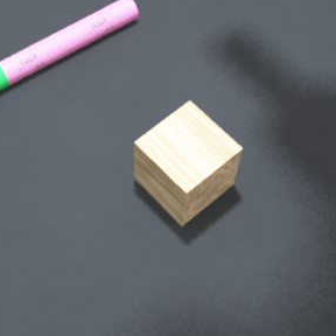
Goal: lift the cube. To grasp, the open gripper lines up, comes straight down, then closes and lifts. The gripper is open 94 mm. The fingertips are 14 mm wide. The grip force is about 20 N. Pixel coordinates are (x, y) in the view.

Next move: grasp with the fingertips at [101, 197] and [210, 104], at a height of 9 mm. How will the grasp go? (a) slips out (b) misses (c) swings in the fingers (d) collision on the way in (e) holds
e
